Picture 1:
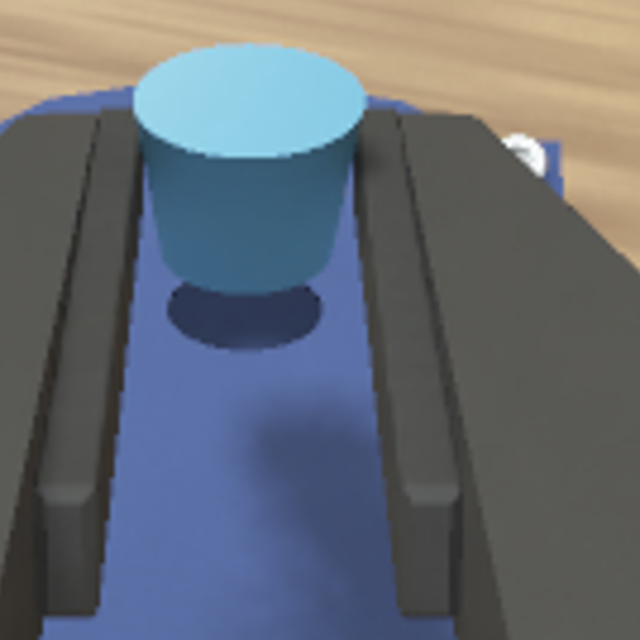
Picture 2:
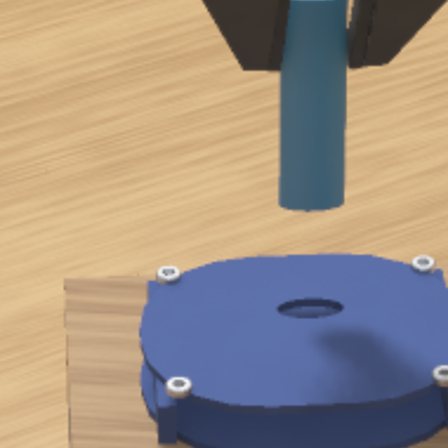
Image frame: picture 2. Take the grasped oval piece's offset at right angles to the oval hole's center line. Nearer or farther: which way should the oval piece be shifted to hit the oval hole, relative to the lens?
Nearer
